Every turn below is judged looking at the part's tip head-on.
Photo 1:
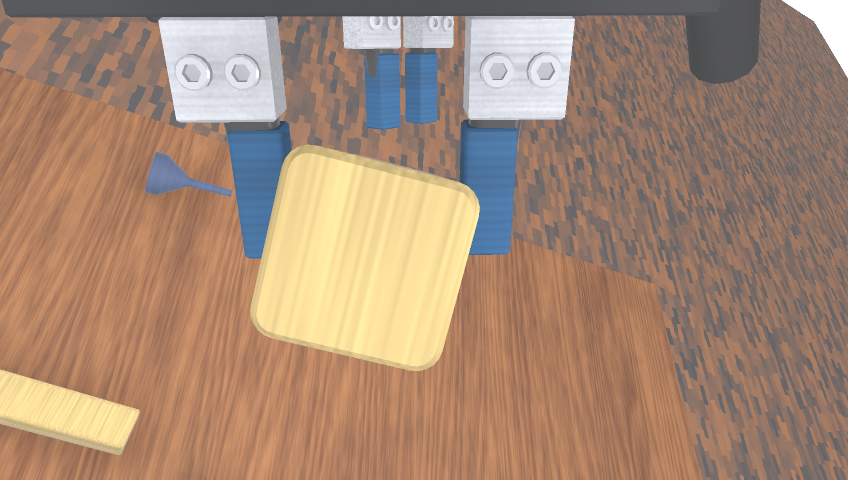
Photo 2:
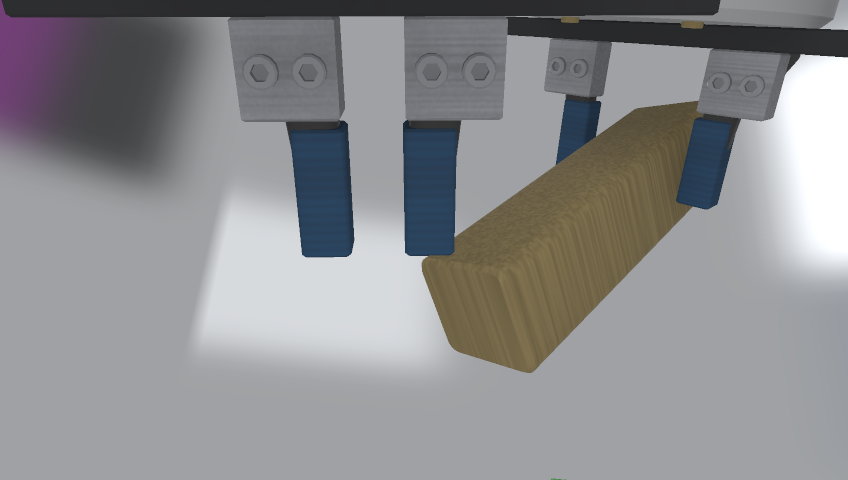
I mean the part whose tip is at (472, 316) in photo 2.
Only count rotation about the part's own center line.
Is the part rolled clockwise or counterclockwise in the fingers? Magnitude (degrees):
15° counterclockwise
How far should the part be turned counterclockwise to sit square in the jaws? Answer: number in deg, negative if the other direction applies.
-15
